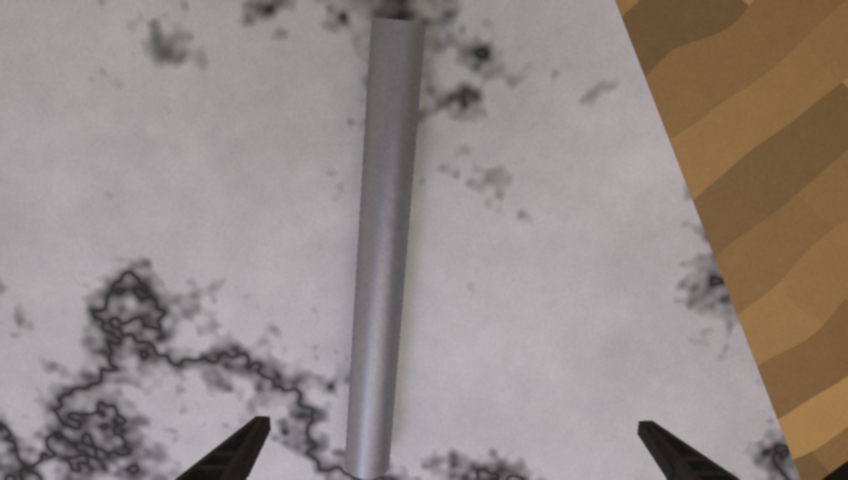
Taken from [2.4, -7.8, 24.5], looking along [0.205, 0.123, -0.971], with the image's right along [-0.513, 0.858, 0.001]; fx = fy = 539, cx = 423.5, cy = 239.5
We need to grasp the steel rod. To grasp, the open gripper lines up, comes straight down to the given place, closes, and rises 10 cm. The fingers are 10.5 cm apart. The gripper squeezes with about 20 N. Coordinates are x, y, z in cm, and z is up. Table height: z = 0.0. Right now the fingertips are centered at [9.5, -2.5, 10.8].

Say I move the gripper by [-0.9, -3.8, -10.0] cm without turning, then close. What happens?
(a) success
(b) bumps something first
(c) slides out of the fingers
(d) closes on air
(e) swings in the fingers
a

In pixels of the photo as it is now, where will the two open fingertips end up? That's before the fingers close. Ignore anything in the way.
[265, 243] and [497, 246]
